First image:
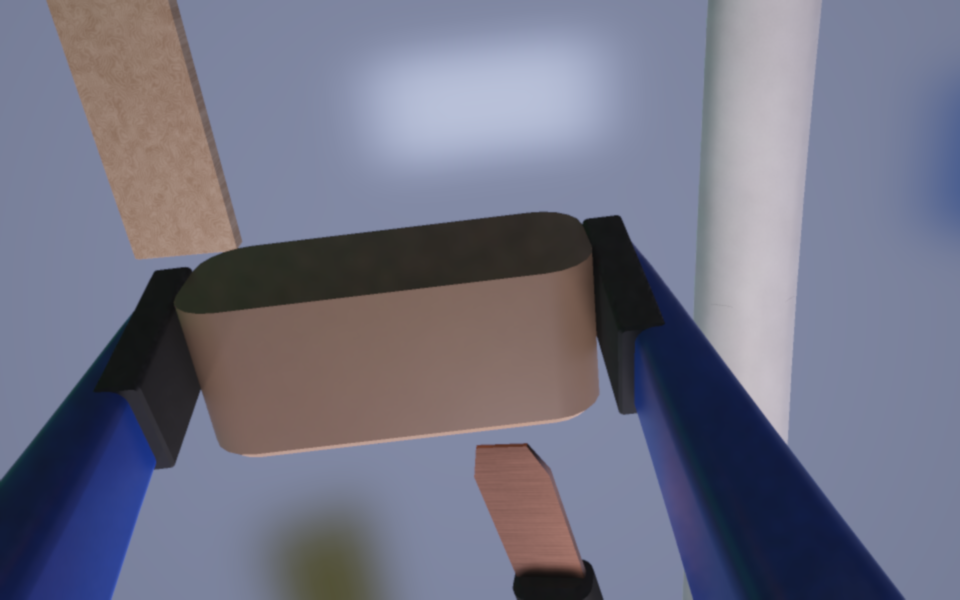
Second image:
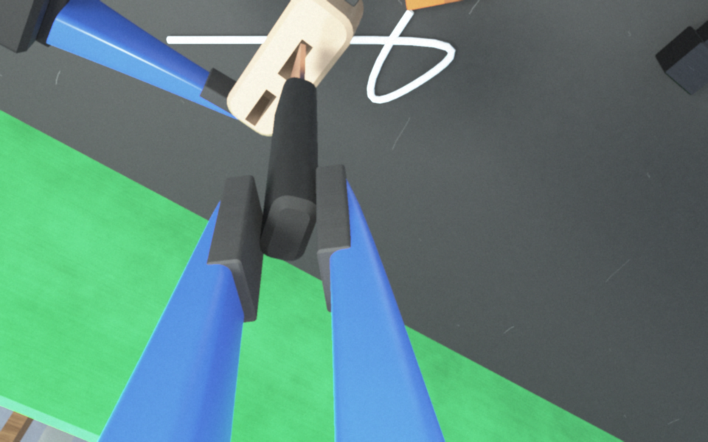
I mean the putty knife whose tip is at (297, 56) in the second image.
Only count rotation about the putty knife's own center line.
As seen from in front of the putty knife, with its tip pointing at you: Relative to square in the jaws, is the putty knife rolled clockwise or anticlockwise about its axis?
Anticlockwise
